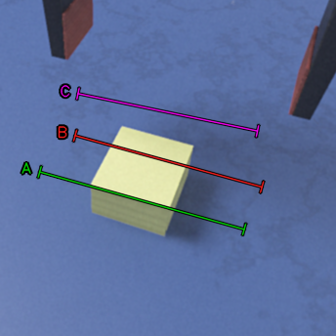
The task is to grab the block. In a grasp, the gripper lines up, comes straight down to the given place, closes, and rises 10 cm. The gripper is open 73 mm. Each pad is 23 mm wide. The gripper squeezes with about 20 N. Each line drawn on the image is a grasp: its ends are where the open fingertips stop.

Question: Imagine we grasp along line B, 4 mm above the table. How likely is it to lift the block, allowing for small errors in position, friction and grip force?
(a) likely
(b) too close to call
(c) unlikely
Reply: a
